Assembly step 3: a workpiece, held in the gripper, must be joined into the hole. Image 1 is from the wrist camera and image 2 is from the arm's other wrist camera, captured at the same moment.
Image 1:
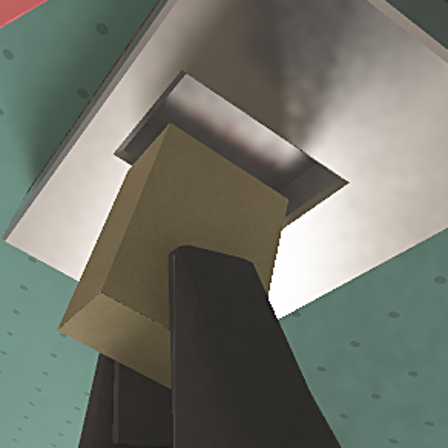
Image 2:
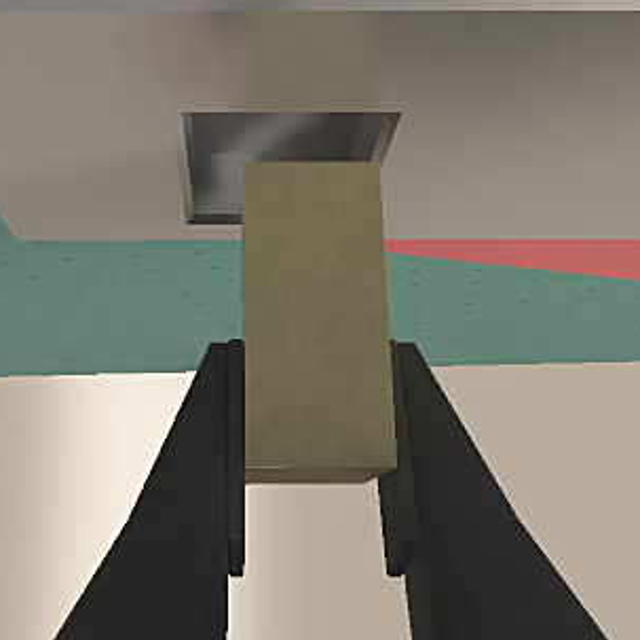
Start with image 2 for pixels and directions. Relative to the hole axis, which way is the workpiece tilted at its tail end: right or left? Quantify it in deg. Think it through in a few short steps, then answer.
Leading end at (303,202)
30 mm back along its center line: (309,420)
If it were straight, that would be at (309,420)
The difference has a component of 0.5 px right
At about 7.82 px/mm, that's 0.5 / 7.82 = 0.1 mm
Its tail end leans asin(0.1 / 30) = 0° that way
So: 0°
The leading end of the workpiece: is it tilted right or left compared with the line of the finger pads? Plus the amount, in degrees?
0°
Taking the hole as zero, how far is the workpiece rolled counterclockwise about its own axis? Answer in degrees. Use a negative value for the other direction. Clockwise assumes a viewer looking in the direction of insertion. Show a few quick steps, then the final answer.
Across its leading end, its midline runs from (242,202) to (364,202)
Matched to the hole, that would run from (242,202) to (364,202)
So it's rolled about 0°
So: 0
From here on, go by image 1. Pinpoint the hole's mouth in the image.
(226,167)
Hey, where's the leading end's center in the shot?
(206,184)
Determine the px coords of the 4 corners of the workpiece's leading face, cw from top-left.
(170,122), (288,199), (237,237), (128,170)
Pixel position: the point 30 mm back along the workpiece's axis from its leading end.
(164,314)
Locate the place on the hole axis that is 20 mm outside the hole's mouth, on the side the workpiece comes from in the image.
(202,247)
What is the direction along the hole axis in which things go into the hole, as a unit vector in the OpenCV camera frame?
[0.25, -0.74, 0.62]
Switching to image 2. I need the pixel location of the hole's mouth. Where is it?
(278,176)
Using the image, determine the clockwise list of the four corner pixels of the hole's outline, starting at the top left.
(181,117), (389,117), (353,221), (194,221)
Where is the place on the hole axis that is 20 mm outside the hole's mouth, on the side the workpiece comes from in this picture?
(281,317)
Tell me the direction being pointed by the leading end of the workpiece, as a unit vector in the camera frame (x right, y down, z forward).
[0.00, -0.95, 0.30]
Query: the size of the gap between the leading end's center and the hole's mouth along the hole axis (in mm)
3.2 mm
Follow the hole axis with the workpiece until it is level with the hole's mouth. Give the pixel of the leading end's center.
(303,180)
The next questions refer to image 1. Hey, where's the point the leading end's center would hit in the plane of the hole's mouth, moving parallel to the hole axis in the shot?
(210,172)
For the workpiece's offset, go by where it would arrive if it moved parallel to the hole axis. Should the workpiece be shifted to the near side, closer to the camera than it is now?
Yes
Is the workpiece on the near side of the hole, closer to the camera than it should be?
No
